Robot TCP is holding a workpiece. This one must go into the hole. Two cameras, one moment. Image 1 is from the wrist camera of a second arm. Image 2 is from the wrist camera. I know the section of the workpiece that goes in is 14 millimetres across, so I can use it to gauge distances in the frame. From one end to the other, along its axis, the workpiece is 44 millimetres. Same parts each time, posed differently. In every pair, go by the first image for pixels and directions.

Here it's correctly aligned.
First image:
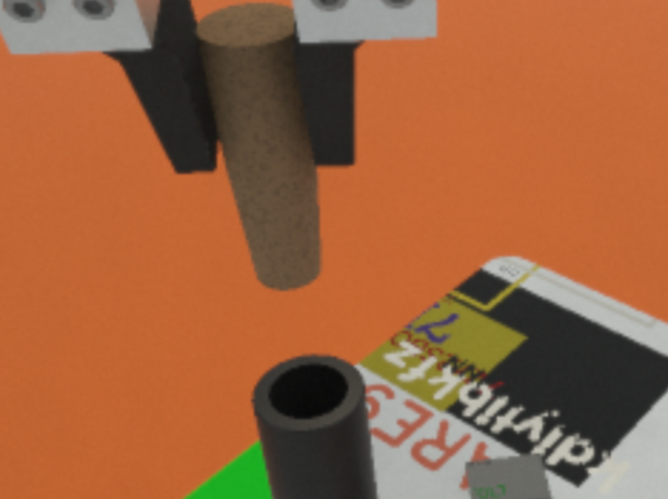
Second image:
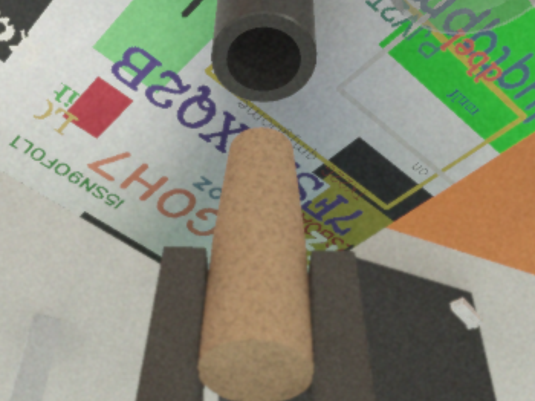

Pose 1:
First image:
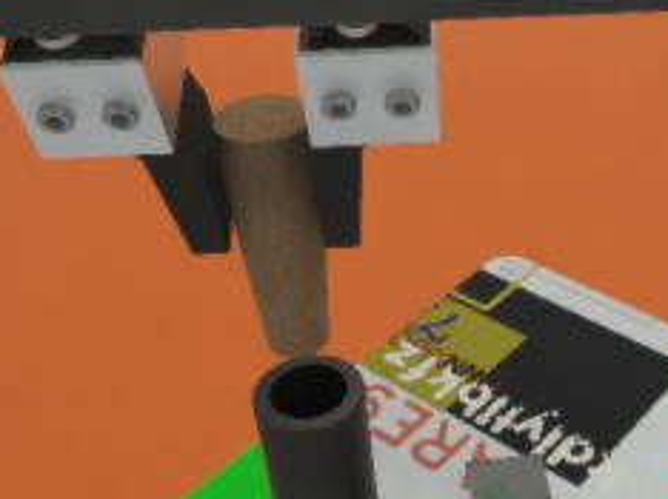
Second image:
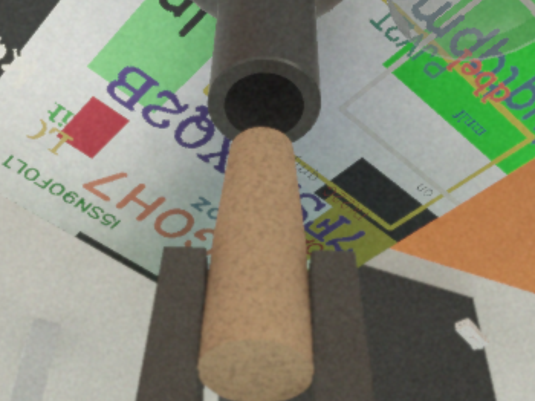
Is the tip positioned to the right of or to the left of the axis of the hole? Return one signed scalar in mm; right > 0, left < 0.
-0.2
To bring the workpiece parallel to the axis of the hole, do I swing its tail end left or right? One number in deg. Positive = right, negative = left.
0
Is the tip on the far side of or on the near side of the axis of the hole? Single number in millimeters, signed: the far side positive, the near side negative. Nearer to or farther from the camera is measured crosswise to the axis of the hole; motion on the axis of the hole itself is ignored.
+0.1
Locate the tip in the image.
x=298, y=337
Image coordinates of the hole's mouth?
x=308, y=390

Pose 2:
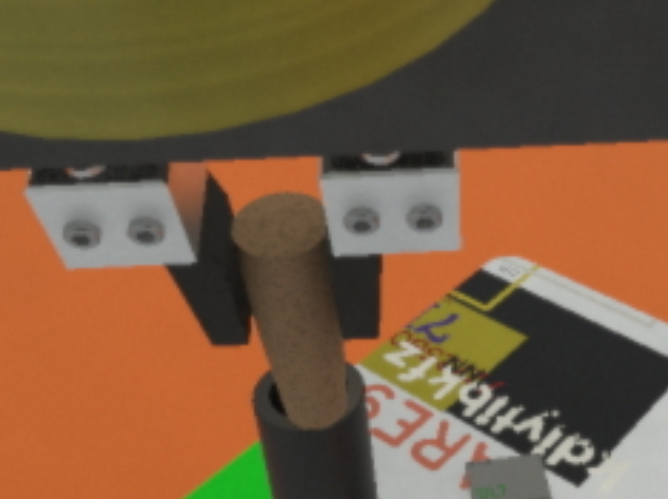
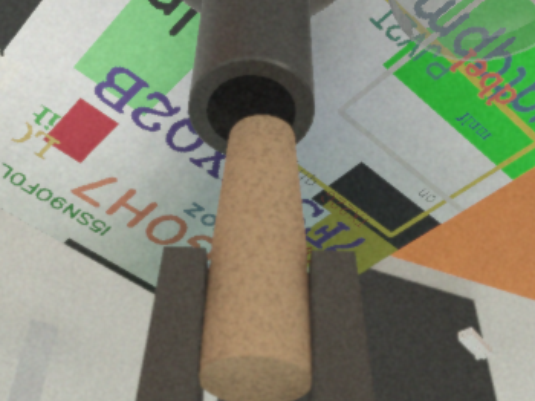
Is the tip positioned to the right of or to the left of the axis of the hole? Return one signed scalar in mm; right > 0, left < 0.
+1.0
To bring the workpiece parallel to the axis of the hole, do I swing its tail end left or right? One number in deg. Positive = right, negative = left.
+1
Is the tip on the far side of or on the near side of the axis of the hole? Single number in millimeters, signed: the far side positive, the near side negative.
-5.0
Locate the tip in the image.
x=316, y=405
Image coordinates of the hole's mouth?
x=308, y=390

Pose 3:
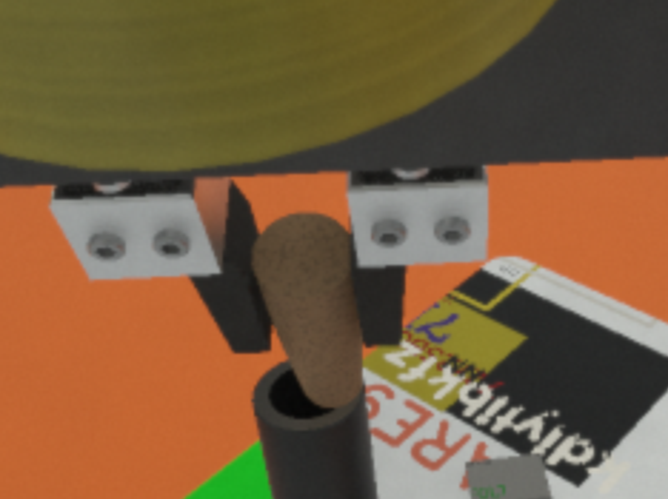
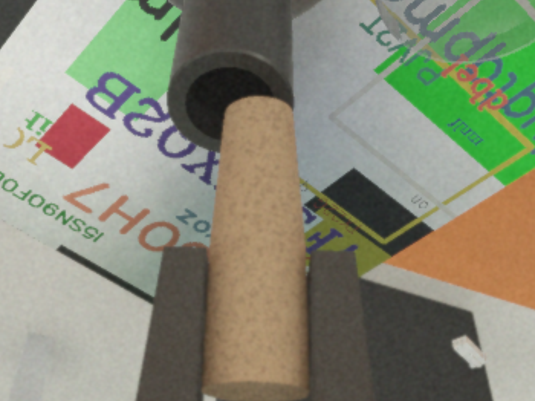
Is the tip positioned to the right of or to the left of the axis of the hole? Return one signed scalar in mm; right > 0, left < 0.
+4.6
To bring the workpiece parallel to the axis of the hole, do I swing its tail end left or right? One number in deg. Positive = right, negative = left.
+3
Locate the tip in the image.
x=333, y=380
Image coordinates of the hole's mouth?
x=308, y=390
